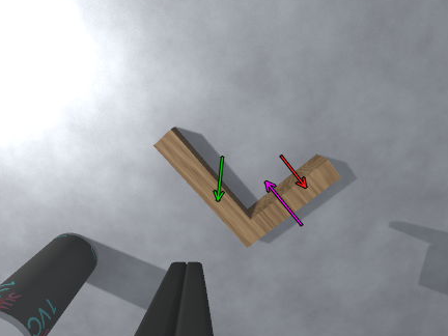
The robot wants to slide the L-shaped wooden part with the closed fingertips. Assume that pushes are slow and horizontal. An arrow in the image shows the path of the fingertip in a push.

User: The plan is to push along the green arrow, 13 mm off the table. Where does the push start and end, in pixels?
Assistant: From [222, 157] to [217, 199]

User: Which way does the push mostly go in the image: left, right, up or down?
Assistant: down

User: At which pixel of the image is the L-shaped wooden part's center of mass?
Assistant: [243, 190]

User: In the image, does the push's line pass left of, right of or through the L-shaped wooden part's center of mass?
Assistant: Left of it

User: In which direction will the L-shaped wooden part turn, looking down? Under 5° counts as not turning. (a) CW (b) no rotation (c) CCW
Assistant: c
